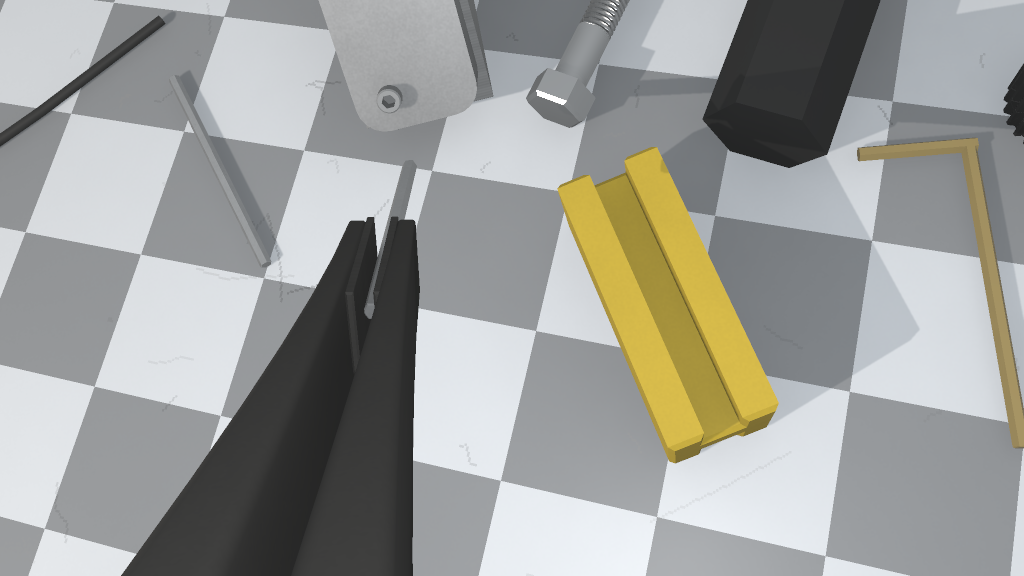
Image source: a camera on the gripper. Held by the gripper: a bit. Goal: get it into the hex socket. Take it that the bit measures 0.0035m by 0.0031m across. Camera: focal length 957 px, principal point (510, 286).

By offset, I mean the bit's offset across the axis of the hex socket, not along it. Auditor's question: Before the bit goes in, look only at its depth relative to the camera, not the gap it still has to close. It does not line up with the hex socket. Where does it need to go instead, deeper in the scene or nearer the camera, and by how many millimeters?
Nearer the camera, 3.9 mm
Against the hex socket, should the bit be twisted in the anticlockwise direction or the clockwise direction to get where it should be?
anticlockwise
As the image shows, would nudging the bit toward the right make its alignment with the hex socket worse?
Yes
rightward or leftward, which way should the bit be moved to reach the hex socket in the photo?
leftward
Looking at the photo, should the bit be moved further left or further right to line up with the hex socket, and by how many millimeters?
Further left, 9.4 mm
